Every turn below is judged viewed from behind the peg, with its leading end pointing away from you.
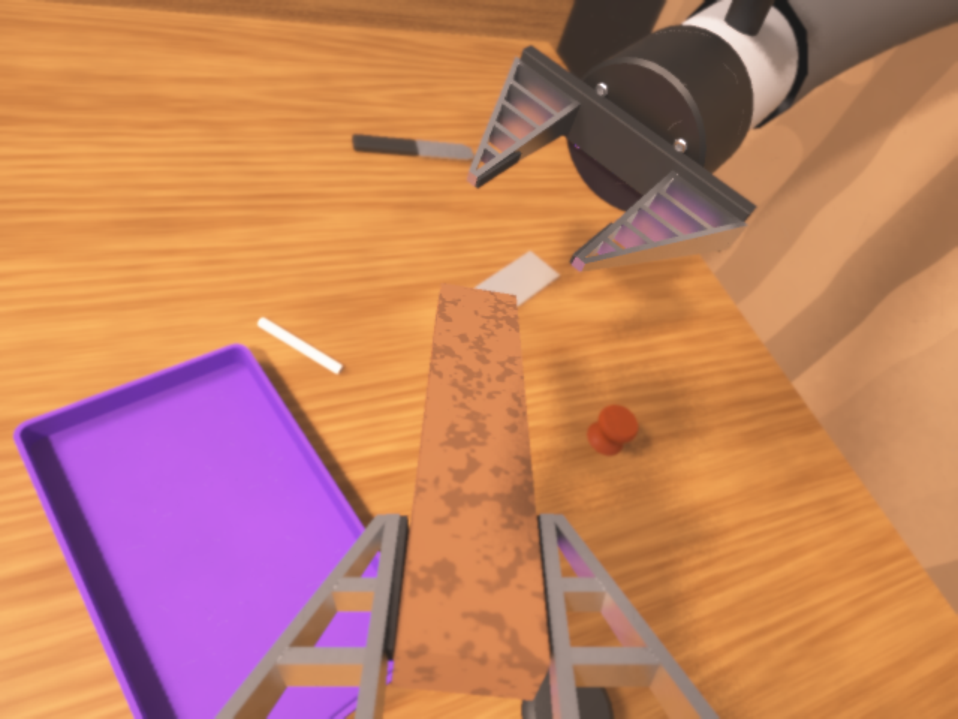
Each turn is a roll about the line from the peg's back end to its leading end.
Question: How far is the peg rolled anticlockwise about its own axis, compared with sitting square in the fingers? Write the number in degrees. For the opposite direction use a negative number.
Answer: -10.6
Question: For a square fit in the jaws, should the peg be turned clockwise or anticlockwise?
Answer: Anticlockwise
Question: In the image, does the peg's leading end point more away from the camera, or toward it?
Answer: Away
